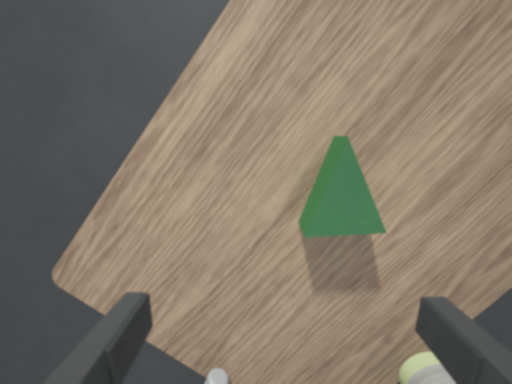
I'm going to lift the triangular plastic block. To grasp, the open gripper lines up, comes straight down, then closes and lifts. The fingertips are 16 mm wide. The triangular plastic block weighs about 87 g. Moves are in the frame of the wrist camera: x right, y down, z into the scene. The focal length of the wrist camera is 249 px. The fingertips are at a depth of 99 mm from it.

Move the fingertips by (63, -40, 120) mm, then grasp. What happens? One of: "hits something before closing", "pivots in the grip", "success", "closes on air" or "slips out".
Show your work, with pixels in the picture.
Open fingertips: (280, 199) and (400, 200)
Their height above the table: 16 mm
Way in: clear.
The fingers overlap it by 21 mm from their tips.
Width at the pads: 52 mm
Once gripped, the pads press on it about 25° from head-on.
Weight: about 87 g
Center of mass: (339, 198), 3 mm horizontally from the middle of where it's gripped
The pads can hold that.
Answer: success

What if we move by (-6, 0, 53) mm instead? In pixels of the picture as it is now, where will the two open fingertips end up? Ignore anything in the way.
(178, 268) and (350, 270)

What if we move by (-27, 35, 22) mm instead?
(114, 360) and (331, 364)

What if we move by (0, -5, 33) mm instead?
(177, 270) and (376, 272)

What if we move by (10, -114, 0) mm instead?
(175, 23) and (441, 23)

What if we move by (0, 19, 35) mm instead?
(178, 314) and (374, 317)

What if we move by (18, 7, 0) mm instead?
(196, 327) and (462, 331)
